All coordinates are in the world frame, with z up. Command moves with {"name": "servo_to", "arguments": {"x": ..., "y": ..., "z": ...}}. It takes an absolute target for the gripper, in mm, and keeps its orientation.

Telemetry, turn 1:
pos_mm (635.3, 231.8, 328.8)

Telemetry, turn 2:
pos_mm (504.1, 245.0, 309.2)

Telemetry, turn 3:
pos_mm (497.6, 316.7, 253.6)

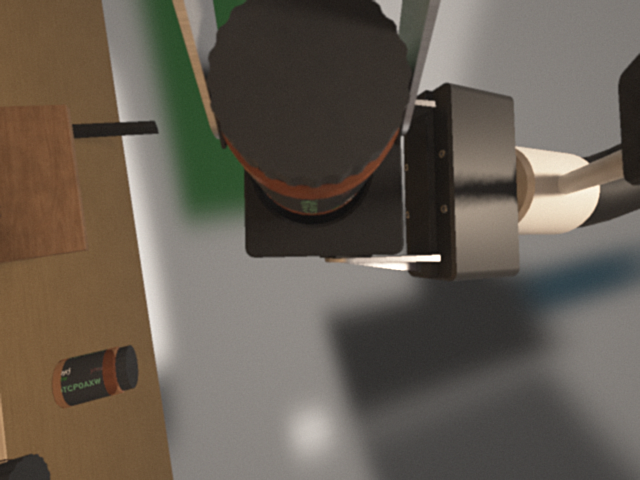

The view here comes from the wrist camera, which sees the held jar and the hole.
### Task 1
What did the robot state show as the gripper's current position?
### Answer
(497.6, 316.7, 253.6)
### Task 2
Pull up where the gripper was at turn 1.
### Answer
(635.3, 231.8, 328.8)
